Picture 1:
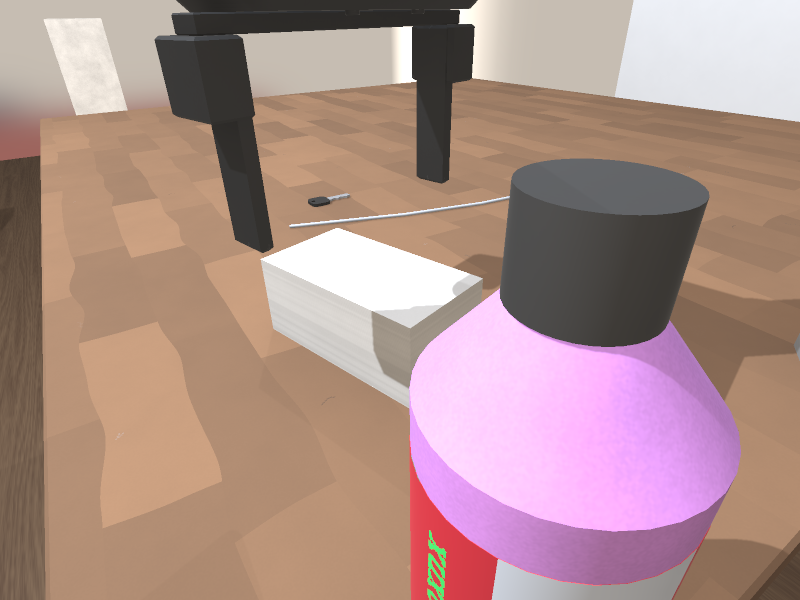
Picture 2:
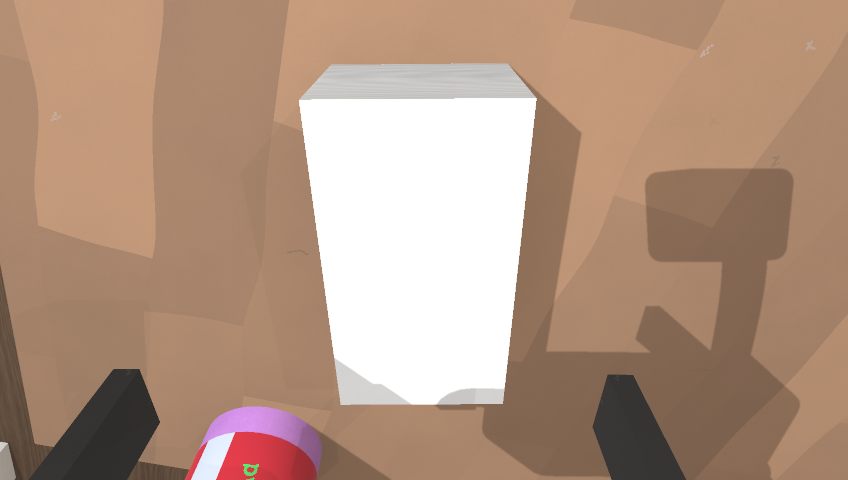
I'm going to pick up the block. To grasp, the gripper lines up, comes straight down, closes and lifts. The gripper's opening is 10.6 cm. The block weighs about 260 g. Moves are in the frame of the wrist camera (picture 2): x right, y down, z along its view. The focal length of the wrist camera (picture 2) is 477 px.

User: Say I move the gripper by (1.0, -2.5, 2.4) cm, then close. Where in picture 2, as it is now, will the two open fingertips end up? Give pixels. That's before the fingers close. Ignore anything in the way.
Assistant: (234, 277) and (601, 282)

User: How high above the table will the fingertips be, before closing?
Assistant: 5.1 cm

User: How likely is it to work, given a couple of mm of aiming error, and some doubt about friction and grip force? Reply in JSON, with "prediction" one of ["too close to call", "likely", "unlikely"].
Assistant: {"prediction": "unlikely"}
